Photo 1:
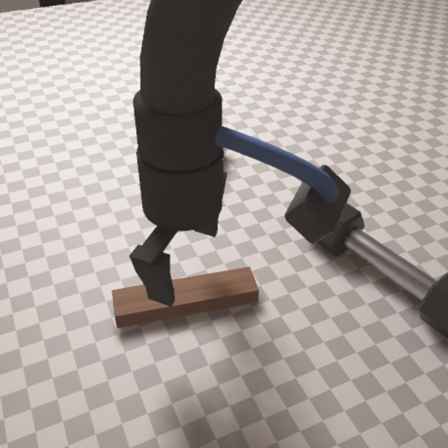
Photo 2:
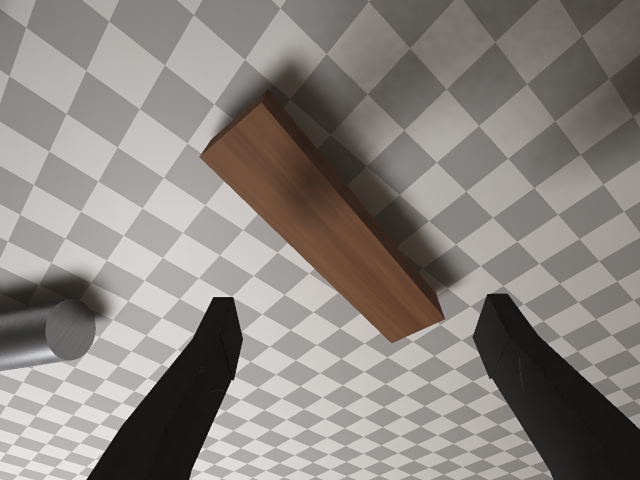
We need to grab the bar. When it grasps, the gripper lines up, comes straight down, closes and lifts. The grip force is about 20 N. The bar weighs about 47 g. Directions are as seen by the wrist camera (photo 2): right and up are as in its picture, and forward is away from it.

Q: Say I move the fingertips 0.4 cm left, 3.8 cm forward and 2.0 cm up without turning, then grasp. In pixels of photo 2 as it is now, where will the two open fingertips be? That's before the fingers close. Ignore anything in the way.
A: [248, 255] and [433, 253]

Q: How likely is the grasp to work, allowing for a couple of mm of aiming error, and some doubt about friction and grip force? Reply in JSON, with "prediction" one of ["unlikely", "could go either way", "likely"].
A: {"prediction": "could go either way"}
